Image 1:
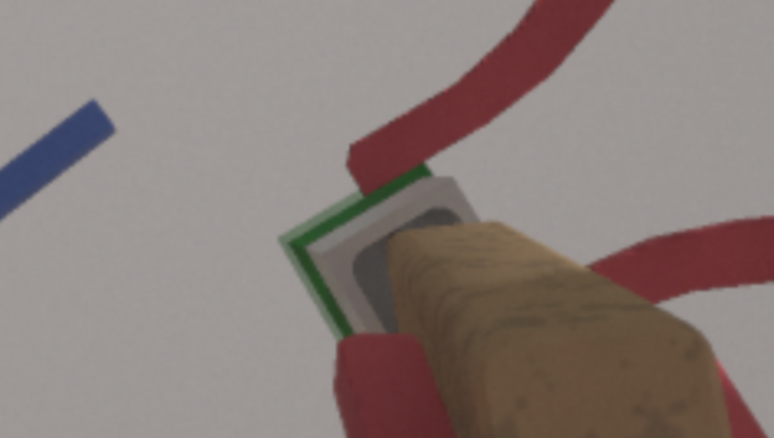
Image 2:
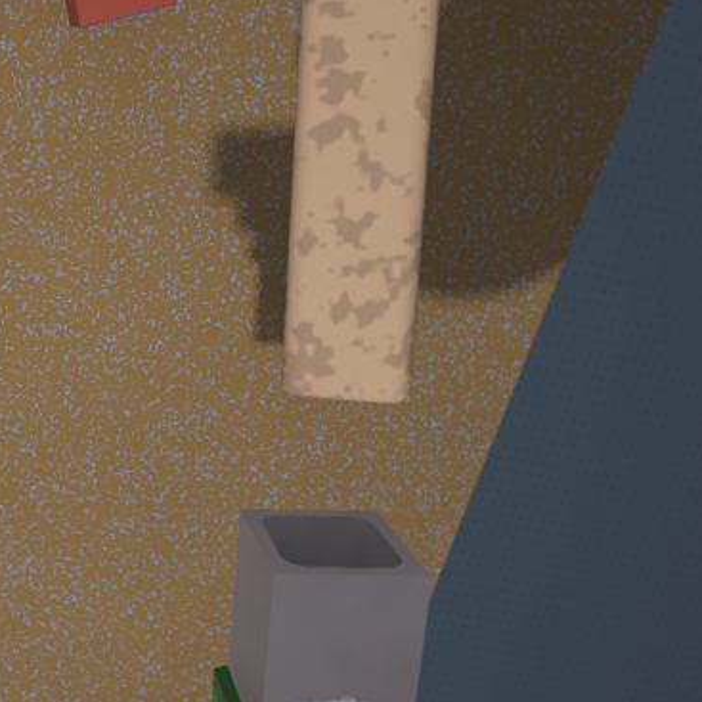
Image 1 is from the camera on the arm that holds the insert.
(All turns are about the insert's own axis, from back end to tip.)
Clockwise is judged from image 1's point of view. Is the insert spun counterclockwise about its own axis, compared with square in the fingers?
yes
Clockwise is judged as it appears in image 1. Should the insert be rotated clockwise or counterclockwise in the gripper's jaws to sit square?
clockwise
